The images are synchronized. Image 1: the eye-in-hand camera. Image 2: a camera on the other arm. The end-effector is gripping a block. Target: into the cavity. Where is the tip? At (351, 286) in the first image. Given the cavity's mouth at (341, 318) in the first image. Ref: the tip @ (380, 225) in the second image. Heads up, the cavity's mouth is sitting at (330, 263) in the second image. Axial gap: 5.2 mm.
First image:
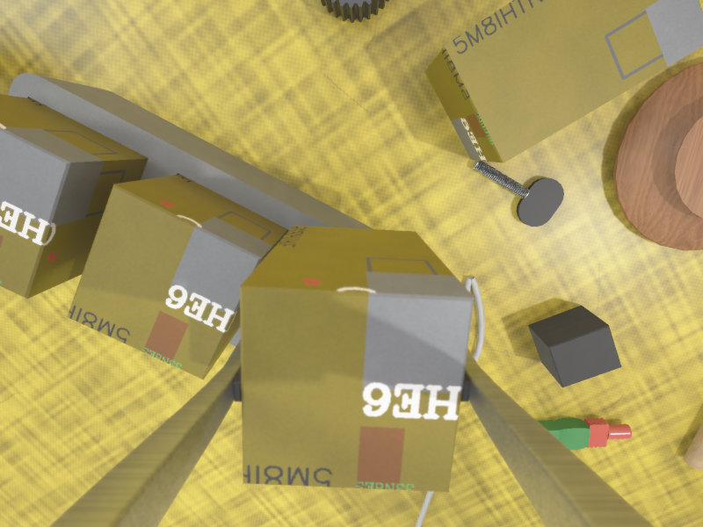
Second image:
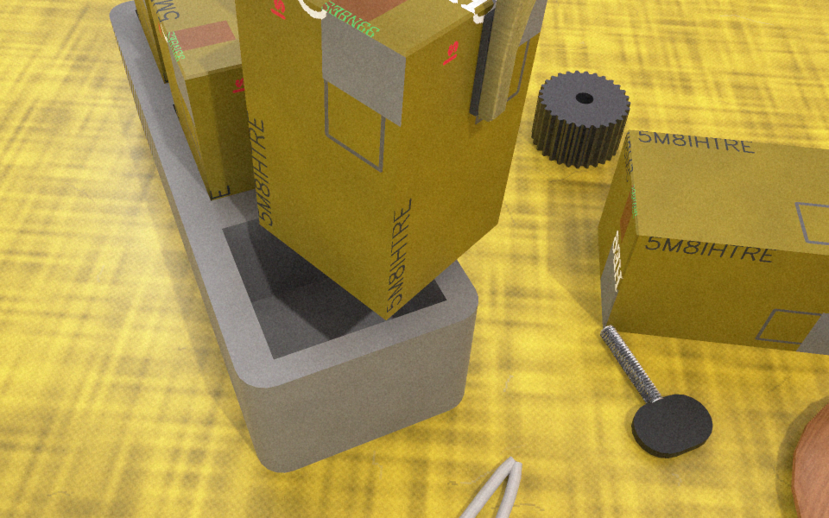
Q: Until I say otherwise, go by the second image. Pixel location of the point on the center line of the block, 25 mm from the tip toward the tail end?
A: (384, 164)

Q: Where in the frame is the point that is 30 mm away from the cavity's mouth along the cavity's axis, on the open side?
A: (325, 191)

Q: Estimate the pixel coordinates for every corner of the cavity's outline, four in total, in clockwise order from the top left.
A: (221, 228), (377, 183), (447, 300), (273, 359)

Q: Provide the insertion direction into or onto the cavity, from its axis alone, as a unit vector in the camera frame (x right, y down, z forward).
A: [-0.03, 0.65, 0.76]

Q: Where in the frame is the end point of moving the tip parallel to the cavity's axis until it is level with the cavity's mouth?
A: (380, 237)

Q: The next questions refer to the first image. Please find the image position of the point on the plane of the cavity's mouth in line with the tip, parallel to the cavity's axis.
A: (351, 282)

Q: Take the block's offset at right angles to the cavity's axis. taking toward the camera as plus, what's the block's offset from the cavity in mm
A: +18 mm

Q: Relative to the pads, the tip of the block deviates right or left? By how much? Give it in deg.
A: 0°

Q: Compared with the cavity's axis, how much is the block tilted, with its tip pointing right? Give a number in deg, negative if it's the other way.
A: -1

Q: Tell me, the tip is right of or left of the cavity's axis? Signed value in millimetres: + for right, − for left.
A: 3

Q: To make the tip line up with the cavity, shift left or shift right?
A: Left

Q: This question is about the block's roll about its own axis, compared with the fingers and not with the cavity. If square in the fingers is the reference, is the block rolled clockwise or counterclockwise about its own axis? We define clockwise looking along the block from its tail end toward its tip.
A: Clockwise

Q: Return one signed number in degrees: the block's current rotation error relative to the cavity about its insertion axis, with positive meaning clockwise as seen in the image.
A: -25

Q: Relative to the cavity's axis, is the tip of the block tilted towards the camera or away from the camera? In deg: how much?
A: 2° away

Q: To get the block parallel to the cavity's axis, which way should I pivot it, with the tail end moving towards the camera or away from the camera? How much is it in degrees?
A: 2° away
